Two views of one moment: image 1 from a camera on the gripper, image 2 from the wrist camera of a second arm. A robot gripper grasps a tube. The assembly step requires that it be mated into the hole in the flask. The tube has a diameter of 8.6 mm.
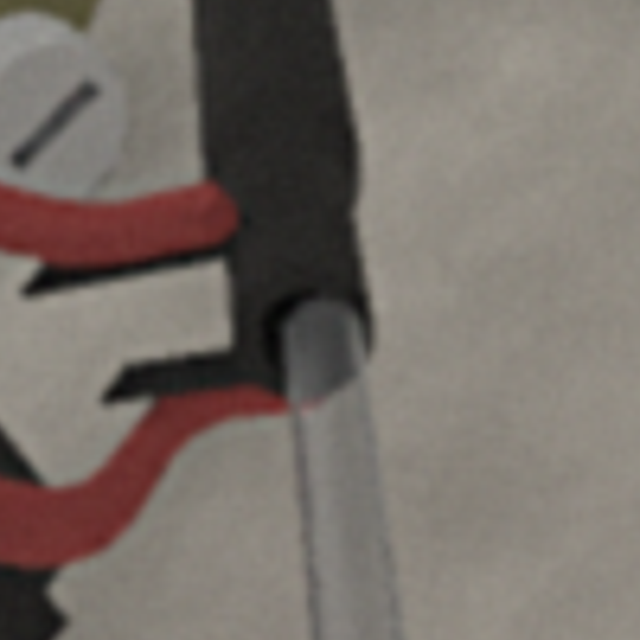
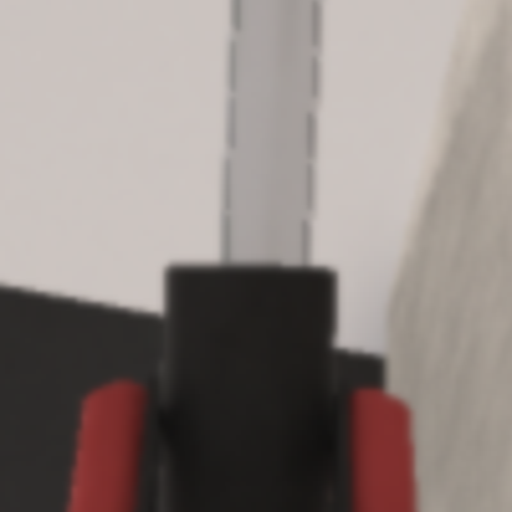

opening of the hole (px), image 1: (303, 334)
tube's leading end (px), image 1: (322, 336)
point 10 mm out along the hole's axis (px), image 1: (308, 377)
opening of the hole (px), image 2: (251, 266)
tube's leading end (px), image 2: (265, 264)
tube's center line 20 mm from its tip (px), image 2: (274, 48)
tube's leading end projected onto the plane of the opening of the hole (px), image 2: (265, 267)
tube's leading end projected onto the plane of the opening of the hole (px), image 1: (322, 335)
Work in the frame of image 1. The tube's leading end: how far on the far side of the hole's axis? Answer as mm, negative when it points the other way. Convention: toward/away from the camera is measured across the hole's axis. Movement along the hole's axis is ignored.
0.4
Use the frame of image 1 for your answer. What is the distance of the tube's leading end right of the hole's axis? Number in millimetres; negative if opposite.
2.1
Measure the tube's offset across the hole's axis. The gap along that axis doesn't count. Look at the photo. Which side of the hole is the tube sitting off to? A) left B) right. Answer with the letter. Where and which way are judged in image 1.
B
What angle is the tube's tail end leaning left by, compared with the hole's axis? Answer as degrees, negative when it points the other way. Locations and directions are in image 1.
1
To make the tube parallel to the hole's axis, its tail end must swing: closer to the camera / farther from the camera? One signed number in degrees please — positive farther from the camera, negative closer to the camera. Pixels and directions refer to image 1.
-1
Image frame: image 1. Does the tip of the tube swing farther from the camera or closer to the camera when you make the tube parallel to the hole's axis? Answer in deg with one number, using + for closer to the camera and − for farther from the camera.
-1
